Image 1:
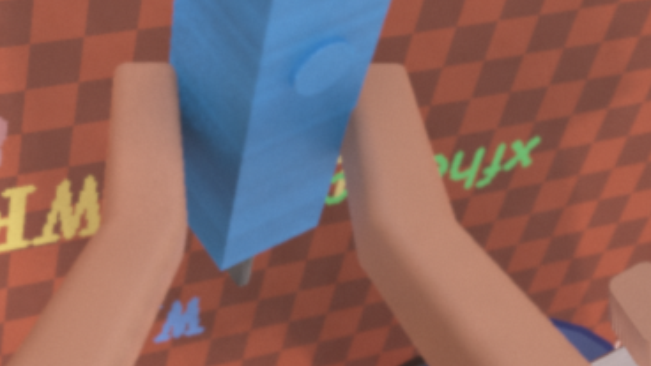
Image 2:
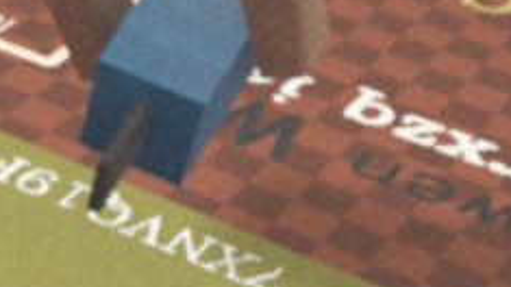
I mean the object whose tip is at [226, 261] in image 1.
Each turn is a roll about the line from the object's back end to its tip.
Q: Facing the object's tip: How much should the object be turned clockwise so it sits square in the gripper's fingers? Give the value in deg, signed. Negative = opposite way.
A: -28
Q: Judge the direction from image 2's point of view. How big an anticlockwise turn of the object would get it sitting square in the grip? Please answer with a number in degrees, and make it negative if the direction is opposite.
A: 28
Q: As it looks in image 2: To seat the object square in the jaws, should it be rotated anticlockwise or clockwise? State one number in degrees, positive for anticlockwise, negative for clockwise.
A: 28
